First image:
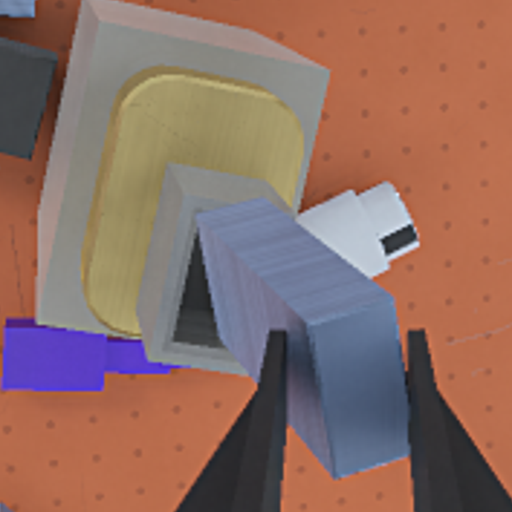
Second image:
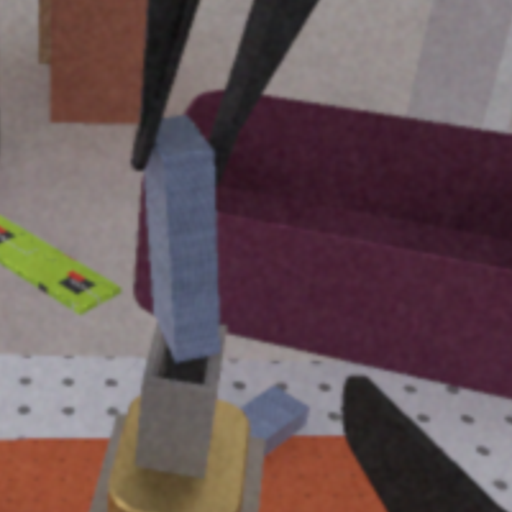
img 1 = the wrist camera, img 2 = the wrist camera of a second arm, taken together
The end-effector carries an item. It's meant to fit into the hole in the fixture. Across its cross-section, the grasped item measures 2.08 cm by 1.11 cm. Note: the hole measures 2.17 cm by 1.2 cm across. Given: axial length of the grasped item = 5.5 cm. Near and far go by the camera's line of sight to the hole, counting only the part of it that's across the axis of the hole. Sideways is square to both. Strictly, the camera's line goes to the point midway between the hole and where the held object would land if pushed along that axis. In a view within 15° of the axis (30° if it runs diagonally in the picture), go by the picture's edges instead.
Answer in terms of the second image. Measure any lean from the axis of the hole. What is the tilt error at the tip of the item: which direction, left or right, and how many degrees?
Right, 8°

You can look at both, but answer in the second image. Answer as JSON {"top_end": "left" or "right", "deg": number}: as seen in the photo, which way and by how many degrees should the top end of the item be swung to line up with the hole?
{"top_end": "right", "deg": 8}

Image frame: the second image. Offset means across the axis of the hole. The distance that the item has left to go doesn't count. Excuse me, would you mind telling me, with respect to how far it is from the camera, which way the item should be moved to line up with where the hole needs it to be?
Farther from the camera

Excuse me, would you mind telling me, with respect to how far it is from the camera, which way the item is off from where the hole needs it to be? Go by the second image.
Too near the camera

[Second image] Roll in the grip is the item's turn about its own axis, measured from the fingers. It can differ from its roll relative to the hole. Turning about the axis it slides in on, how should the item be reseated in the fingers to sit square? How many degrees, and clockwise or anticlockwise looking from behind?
10 degrees clockwise

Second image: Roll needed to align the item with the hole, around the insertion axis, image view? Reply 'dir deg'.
cw 23
